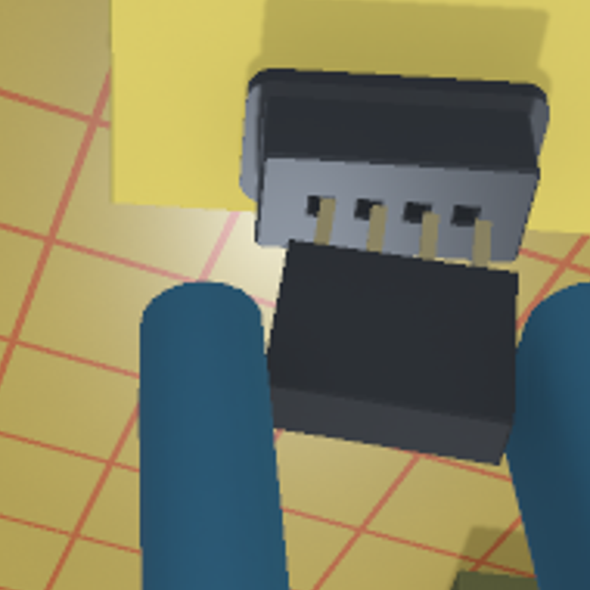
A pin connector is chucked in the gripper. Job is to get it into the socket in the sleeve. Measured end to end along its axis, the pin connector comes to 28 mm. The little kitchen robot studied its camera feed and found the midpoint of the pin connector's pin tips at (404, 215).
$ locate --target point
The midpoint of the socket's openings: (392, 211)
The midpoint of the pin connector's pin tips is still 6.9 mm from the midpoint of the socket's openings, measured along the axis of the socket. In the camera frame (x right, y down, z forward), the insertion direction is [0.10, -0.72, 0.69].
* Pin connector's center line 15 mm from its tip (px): (392, 320)
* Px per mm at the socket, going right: 9.6
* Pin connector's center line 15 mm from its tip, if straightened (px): (411, 322)
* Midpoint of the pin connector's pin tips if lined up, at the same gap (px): (395, 256)
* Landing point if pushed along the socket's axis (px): (401, 170)
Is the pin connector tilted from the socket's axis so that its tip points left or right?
Right
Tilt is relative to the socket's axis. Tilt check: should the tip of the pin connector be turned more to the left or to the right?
left
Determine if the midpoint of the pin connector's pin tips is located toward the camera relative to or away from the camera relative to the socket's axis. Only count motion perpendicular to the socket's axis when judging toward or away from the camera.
Toward
